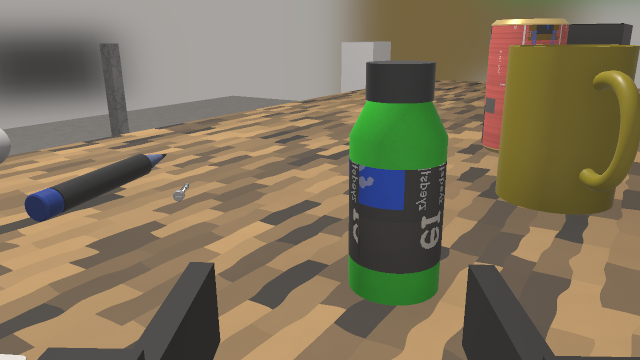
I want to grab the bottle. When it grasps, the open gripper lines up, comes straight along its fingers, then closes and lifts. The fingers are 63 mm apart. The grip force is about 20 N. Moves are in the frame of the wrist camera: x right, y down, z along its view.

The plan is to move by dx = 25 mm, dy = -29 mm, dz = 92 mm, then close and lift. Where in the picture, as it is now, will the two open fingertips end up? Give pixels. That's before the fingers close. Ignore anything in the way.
[316, 185] and [457, 185]

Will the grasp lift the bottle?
Yes
